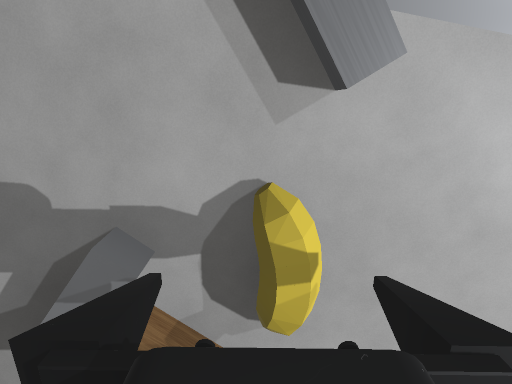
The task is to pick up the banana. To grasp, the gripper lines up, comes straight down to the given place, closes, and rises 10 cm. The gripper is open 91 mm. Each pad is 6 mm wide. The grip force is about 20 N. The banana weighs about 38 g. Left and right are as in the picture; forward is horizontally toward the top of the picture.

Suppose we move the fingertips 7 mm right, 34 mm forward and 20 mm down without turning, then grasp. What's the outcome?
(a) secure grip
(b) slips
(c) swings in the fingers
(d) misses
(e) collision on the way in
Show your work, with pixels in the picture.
Open fingertips: (183, 188) and (382, 190)
Their height above the table: 14 mm
Way in: clear.
Between the pads: nothing. They close 1 mm to the side of it.
Answer: d

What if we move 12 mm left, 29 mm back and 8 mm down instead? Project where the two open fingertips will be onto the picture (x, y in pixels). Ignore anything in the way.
(147, 320) and (334, 323)

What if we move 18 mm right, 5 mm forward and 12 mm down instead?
(207, 254) and (404, 256)

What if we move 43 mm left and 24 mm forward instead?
(49, 226) and (273, 229)
